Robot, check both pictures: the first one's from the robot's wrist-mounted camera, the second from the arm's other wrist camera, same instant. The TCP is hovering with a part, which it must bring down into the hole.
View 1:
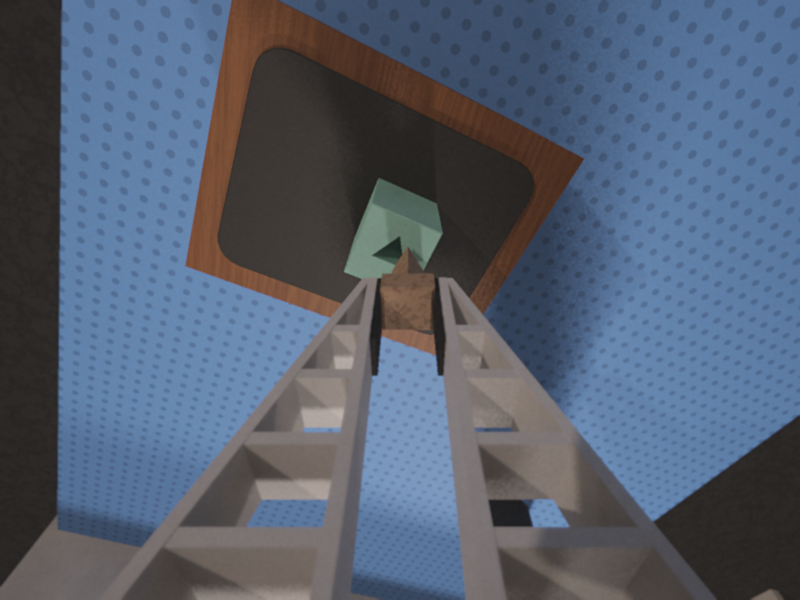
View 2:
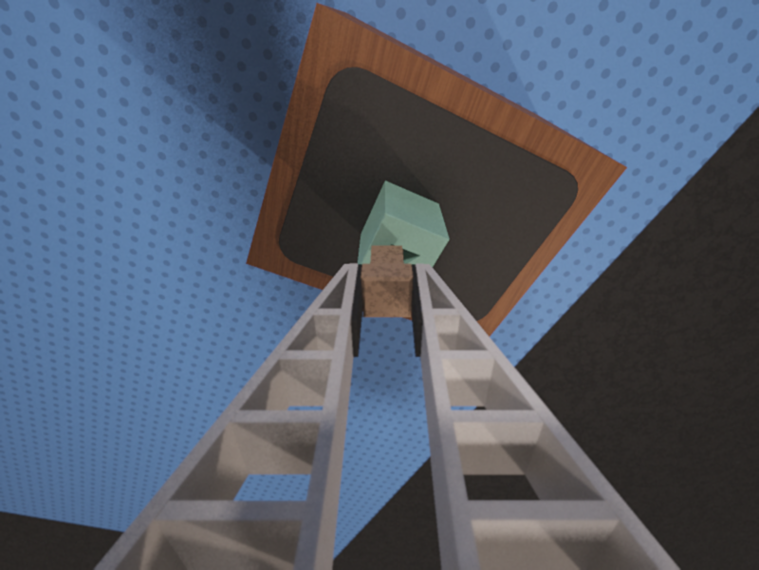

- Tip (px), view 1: [407, 262]
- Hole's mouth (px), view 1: [391, 253]
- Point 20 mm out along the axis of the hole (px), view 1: [389, 280]
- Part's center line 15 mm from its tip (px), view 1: [407, 284]
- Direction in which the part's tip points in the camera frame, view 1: [0.00, -0.53, 0.85]
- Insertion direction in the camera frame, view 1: [0.00, -0.50, 0.86]
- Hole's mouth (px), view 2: [401, 257]
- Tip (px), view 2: [386, 253]
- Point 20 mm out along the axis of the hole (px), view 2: [403, 287]
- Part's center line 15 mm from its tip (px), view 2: [386, 274]
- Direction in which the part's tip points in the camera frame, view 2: [0.00, -0.53, 0.85]
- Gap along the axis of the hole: 1.7 mm
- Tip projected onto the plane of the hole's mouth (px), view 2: [386, 250]
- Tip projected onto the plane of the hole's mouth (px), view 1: [407, 260]

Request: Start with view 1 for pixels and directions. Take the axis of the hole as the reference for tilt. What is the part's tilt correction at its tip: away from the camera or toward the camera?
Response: The tip needs 2.0° away from the camera.

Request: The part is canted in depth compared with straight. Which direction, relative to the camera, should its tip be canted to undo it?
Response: Away from the camera

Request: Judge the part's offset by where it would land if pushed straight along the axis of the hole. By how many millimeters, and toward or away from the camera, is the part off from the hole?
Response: 2.5 mm away from the camera.

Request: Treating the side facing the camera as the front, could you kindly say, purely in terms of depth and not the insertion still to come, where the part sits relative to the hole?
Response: Behind it

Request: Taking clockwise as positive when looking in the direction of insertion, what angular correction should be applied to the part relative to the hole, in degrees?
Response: 24.0°
